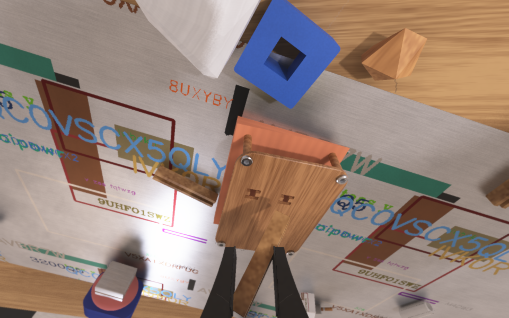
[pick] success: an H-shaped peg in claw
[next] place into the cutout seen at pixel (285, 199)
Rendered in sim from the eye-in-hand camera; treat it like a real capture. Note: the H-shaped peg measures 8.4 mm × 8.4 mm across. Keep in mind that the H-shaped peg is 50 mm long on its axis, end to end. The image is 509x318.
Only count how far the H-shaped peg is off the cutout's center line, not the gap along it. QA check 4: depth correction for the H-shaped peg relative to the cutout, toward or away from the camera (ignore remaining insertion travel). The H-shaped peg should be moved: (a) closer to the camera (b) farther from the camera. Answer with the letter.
b
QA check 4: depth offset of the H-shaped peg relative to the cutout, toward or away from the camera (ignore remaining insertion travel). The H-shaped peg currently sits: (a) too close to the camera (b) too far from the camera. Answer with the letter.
a
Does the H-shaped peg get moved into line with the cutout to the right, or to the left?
right
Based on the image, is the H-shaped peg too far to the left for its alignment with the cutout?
Yes
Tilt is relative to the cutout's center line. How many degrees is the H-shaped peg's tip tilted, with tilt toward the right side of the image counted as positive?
30°
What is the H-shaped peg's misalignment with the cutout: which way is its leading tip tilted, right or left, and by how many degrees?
Right, 30 degrees
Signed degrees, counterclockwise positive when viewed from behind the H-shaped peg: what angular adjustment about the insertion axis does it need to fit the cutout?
-14
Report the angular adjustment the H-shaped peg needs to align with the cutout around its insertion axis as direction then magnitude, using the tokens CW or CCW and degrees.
CW 14
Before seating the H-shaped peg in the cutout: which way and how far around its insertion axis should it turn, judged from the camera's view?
clockwise 14°
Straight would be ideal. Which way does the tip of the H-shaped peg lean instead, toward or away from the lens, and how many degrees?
Toward the lens, 11°
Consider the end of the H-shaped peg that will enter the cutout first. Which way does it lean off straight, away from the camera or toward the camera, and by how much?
Toward the camera, 11°
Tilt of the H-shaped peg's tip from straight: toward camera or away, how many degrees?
Toward, 11°
